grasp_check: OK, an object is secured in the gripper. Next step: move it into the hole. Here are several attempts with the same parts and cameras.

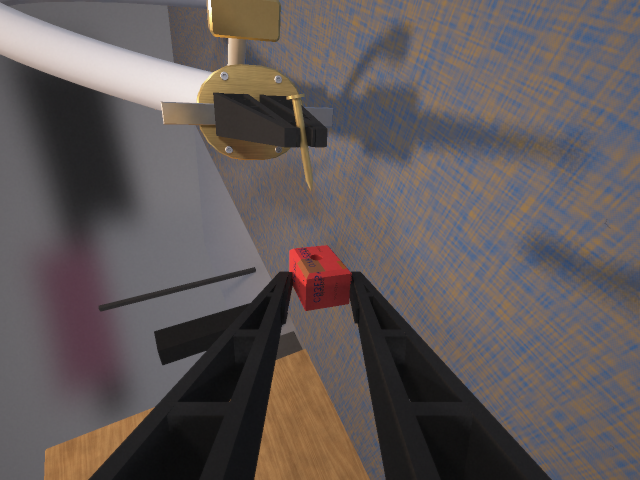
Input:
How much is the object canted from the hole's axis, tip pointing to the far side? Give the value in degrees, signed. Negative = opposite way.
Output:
0
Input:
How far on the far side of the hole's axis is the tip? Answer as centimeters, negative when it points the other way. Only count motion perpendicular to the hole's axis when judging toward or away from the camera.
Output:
-0.06
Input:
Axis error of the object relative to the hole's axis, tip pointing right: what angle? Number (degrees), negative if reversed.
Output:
11
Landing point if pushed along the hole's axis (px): [308, 257]

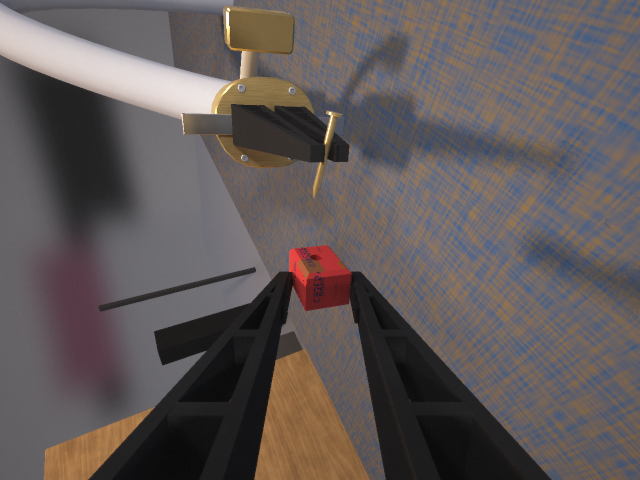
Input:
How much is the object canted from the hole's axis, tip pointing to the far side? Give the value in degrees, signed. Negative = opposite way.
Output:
2
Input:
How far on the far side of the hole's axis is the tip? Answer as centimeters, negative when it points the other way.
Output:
0.71
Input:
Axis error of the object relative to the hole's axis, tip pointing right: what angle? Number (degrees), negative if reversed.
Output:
-11
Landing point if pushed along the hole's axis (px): [311, 250]

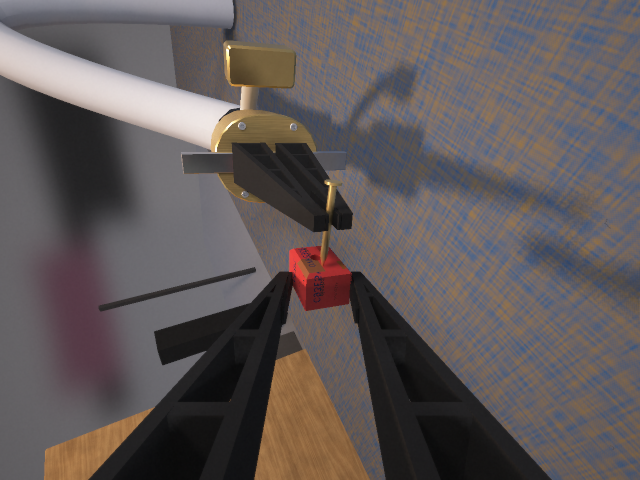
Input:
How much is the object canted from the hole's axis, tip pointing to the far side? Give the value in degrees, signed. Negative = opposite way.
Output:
-3
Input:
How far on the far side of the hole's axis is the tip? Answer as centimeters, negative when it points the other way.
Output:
-0.80
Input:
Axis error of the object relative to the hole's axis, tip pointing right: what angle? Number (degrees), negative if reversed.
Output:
-4
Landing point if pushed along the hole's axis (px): [322, 266]

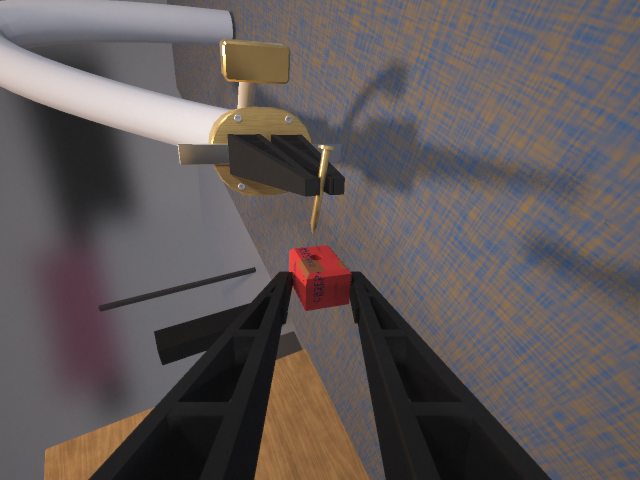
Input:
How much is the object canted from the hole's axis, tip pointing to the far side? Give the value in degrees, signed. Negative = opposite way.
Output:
-5
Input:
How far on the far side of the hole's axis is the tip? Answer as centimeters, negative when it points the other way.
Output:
-0.35
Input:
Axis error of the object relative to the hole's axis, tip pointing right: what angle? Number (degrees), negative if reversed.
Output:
-7
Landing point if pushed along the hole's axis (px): [311, 261]

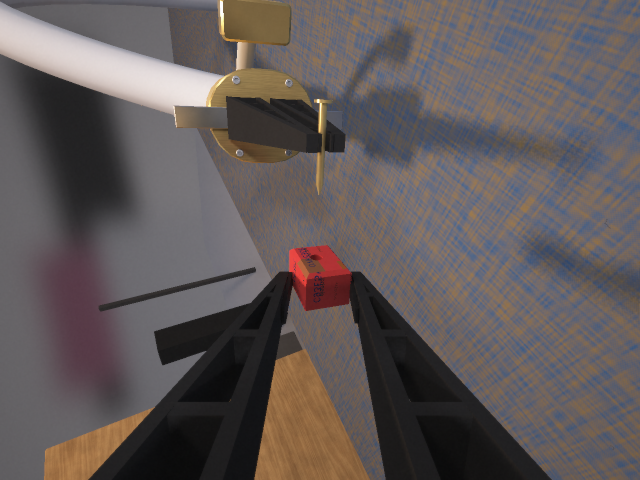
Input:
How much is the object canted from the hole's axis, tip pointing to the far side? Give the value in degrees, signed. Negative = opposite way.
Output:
0
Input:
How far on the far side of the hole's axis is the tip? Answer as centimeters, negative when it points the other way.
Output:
0.00
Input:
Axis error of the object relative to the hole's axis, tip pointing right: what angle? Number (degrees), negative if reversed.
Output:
0
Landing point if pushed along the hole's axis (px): [316, 257]
